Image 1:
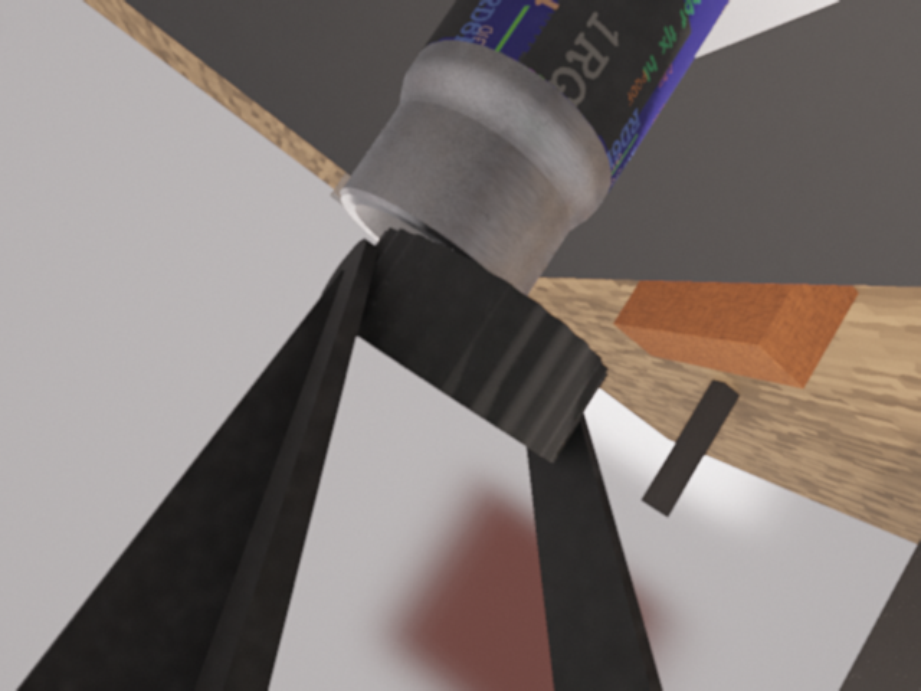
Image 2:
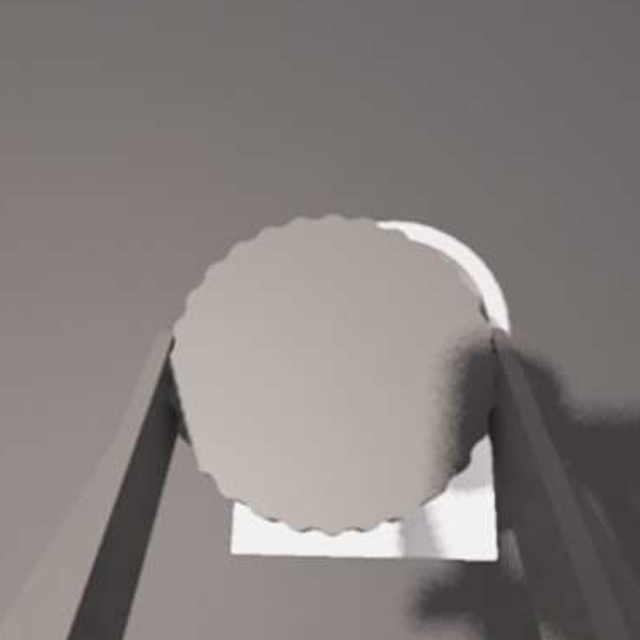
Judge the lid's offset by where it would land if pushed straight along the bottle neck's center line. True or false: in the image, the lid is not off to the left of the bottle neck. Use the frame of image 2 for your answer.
False

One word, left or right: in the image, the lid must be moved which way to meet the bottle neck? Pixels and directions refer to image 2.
right

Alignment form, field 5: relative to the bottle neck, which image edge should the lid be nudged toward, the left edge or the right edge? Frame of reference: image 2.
Right edge

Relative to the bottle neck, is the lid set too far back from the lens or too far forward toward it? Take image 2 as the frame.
Too far forward toward the lens, 15 mm.

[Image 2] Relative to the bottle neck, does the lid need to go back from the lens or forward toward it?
Back from the lens, 15 mm.

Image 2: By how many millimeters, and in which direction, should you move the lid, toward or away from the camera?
15 mm away from the camera
